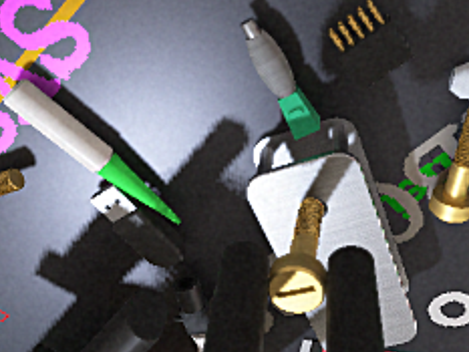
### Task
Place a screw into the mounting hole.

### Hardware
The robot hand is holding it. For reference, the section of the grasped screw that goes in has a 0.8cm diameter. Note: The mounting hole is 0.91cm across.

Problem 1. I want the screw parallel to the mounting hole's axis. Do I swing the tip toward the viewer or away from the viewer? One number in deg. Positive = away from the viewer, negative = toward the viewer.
-4.1
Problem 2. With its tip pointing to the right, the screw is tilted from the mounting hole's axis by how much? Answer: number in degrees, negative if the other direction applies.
5.1
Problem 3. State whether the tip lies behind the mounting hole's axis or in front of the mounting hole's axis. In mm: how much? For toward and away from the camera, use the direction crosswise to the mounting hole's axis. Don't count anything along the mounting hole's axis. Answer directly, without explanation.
In front, 1.5 mm
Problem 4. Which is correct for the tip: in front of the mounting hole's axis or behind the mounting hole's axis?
In front
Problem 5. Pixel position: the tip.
[311, 208]
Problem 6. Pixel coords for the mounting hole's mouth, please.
[313, 209]
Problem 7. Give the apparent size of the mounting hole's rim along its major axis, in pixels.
28 px
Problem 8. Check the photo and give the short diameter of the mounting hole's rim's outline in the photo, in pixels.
23 px
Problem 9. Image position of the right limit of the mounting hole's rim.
[328, 209]
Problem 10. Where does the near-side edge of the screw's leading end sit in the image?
[311, 197]
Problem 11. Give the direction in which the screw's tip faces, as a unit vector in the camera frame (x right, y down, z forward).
[0.10, -0.51, 0.86]
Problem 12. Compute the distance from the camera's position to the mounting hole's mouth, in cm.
17.9 cm
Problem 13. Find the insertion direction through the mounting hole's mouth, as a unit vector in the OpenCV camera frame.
[0.01, -0.57, 0.82]
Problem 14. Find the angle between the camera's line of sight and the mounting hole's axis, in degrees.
36.3°
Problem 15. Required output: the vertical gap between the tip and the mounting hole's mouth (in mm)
1.5 mm
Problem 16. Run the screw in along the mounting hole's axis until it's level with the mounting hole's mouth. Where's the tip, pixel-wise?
[311, 205]
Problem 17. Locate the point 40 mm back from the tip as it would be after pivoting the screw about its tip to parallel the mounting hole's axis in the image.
[309, 300]
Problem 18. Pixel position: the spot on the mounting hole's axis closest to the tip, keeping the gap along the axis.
[313, 212]
